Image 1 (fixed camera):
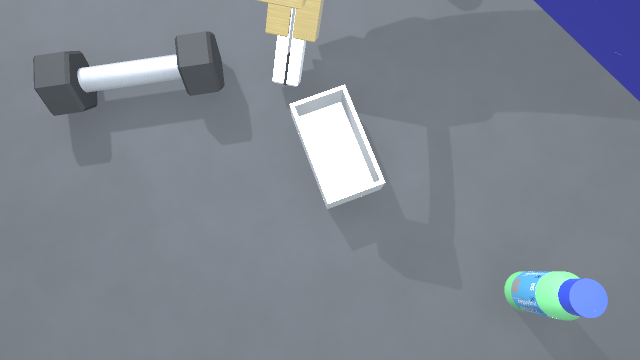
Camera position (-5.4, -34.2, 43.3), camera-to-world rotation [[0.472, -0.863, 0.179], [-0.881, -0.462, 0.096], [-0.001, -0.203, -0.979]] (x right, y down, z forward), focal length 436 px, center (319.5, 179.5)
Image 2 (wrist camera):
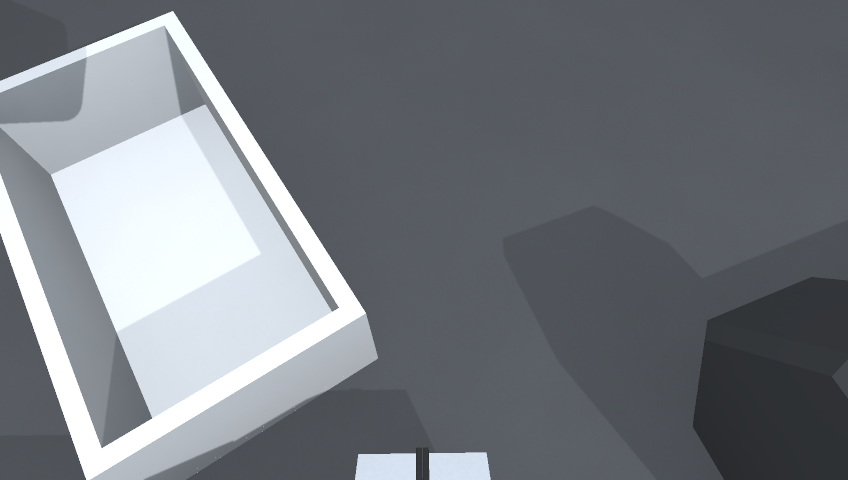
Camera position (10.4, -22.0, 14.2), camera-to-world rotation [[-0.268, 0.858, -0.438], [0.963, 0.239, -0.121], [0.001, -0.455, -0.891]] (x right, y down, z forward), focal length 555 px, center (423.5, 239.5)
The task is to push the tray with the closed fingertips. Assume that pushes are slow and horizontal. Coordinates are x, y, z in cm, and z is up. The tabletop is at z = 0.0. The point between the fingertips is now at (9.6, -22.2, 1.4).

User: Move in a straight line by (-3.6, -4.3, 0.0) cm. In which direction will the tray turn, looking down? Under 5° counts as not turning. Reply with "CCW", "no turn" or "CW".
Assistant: CCW

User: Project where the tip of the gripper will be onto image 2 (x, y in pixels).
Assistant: (296, 279)

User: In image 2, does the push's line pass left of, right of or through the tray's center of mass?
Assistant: Right of it
